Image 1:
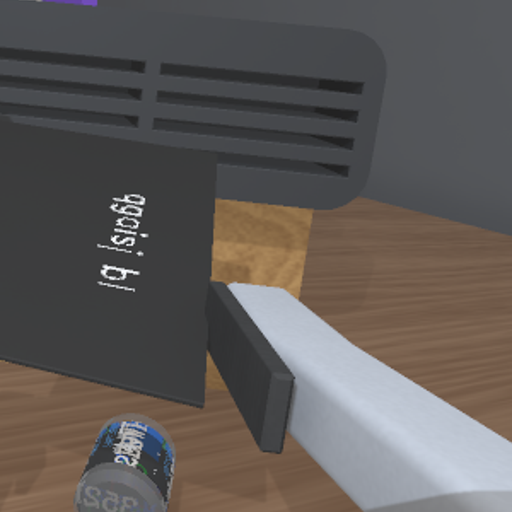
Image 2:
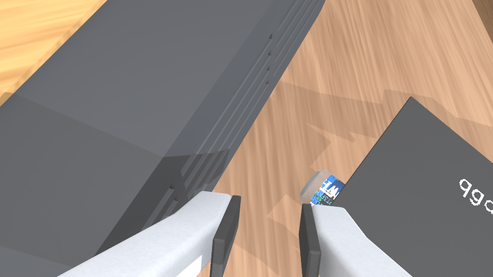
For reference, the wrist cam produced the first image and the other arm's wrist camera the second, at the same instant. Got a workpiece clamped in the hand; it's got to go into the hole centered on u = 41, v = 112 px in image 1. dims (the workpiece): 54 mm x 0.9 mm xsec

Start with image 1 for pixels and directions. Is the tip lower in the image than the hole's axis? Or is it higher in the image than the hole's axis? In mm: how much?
Lower, 1.9 mm

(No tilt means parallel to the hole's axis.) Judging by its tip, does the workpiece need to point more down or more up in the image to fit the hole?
down

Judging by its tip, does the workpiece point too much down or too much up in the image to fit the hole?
up

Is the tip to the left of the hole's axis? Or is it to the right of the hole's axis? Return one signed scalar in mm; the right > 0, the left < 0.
13.7

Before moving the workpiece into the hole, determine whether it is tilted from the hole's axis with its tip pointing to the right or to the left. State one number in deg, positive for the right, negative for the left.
13

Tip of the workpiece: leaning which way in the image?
Right
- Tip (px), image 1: (98, 136)
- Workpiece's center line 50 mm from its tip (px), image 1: (53, 234)
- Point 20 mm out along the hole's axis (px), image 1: (40, 119)
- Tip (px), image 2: (372, 147)
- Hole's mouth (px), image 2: (233, 126)
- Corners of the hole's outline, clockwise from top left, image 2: (270, 64), (269, 70), (189, 198), (188, 194)
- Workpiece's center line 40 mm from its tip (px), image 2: (471, 231)
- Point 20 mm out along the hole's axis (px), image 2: (288, 150)
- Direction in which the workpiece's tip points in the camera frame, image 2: [-0.75, -0.65, 0.09]
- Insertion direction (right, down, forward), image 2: [-0.89, -0.40, 0.23]
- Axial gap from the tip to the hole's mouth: 43.5 mm
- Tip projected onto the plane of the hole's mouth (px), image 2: (251, 97)
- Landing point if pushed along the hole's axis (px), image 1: (88, 119)

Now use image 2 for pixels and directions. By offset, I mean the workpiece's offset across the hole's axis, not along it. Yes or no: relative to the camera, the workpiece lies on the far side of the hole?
Yes

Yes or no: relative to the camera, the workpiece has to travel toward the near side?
Yes
